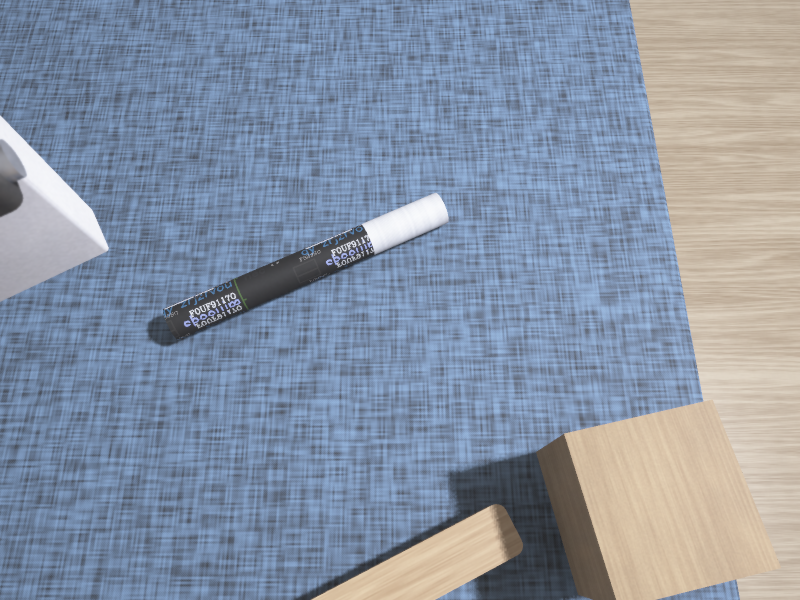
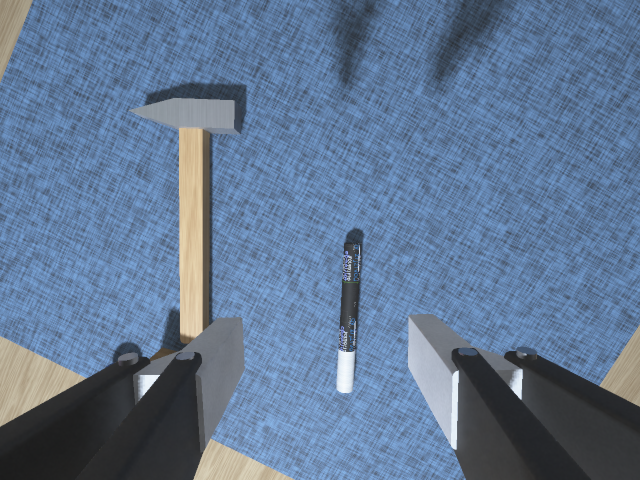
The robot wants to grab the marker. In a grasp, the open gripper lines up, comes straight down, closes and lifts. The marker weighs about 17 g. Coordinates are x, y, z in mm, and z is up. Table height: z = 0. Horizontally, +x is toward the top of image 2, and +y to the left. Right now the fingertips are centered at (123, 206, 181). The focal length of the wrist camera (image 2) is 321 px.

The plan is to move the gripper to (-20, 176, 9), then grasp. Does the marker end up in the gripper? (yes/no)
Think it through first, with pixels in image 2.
Open fingertips: (322, 410) and (388, 409)
Their height above the table: 9 mm
Way in: clear.
Between the pads: nothing. They close 10 mm to the side of it.
Answer: no

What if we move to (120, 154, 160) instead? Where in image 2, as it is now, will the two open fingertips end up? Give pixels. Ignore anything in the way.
(370, 330) and (512, 328)

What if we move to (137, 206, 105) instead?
(273, 268) and (376, 266)

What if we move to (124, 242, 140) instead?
(193, 307) and (316, 305)

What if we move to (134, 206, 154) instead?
(257, 297) and (393, 295)

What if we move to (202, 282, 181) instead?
(26, 134) and (200, 129)

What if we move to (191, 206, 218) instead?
(199, 143) and (456, 137)

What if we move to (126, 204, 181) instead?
(247, 336) and (412, 333)

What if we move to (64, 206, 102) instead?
(276, 378) and (373, 377)
